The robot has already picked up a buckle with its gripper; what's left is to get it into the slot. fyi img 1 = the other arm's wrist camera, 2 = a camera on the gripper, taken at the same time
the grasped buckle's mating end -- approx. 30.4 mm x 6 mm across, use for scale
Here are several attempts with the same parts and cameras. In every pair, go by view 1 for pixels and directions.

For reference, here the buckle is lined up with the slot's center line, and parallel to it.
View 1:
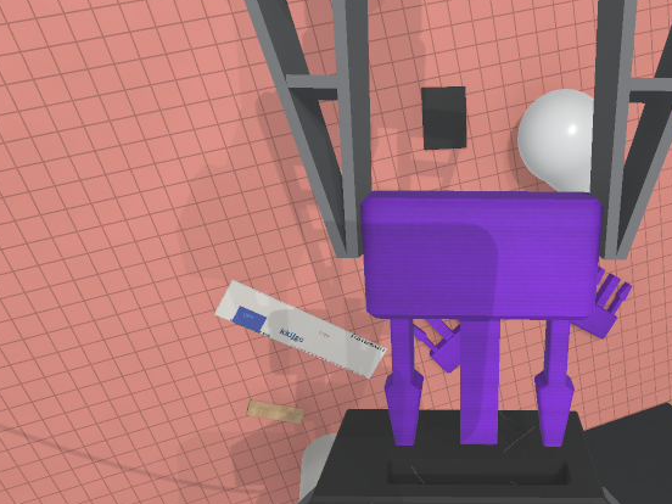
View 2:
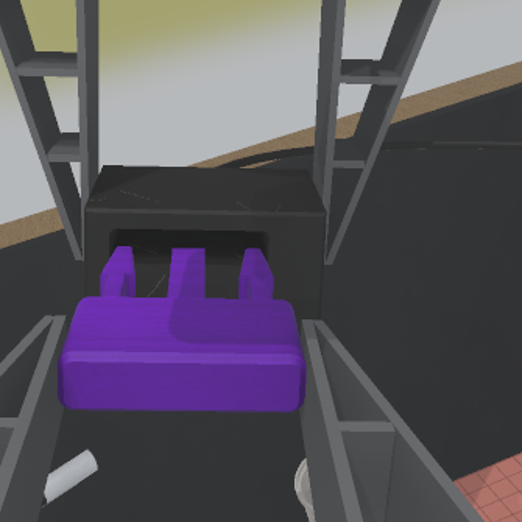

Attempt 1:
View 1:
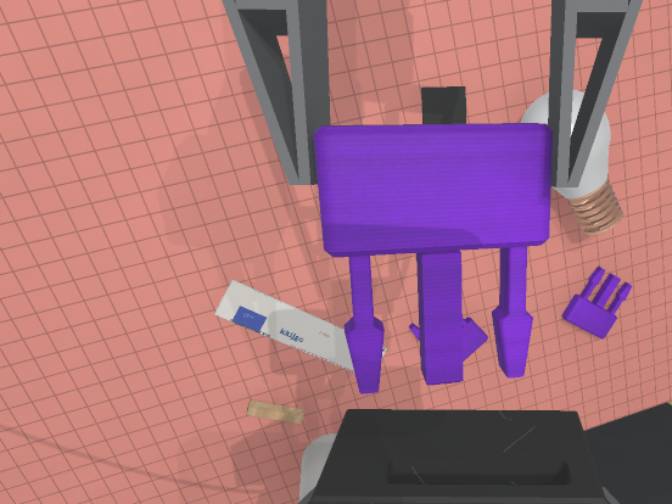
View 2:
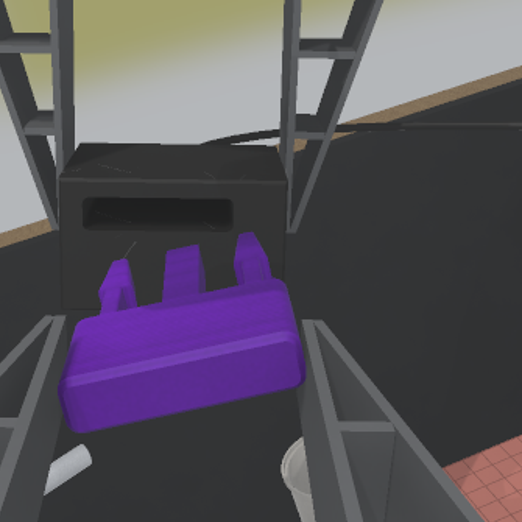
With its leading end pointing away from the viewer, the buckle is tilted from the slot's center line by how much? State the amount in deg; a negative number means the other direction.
-1

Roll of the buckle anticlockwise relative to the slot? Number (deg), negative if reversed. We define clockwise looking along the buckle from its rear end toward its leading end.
+13

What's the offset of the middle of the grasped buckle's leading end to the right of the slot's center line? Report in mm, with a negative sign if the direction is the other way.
-6.2

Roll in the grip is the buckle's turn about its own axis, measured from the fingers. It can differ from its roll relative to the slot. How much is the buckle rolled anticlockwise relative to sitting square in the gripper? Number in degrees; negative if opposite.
+14
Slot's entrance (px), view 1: [478, 471]

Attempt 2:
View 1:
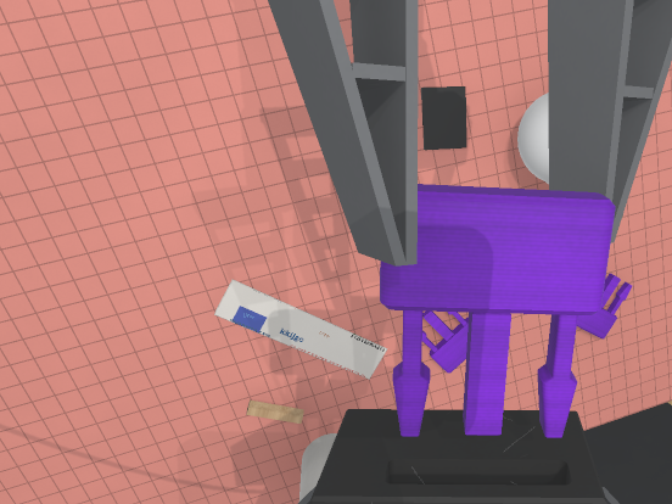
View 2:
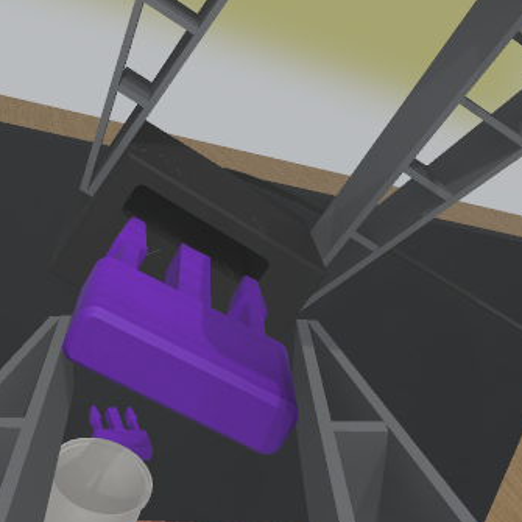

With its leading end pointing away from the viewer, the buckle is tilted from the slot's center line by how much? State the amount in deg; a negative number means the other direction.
0

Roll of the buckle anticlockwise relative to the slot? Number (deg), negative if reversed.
+5

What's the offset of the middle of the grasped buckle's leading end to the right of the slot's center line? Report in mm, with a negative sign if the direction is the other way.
+0.5

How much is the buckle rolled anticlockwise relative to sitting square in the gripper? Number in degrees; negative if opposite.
-28
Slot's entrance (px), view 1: [478, 471]

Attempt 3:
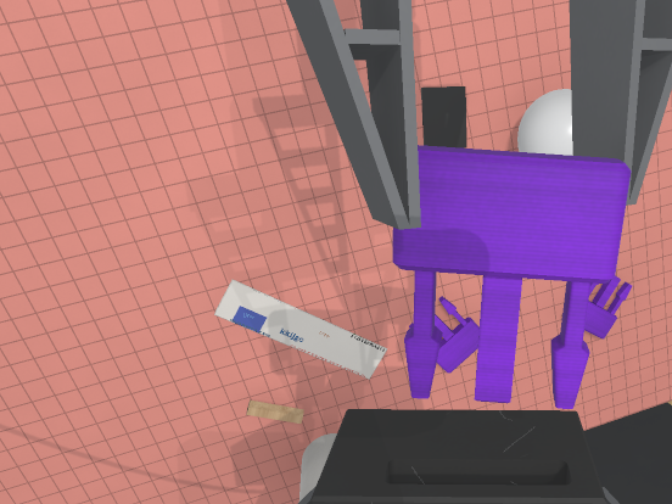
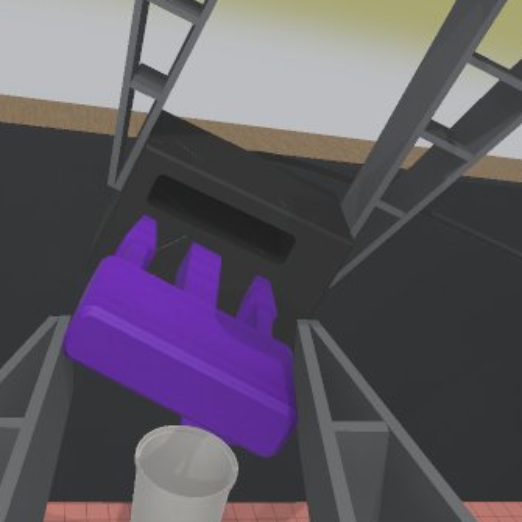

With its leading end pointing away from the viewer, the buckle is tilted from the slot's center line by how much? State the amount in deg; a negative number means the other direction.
0

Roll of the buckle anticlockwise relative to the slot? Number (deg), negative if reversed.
-2

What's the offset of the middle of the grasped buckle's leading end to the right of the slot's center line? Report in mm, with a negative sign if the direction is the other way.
+2.2

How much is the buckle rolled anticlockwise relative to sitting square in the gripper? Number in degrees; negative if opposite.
-27
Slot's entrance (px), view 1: [478, 471]
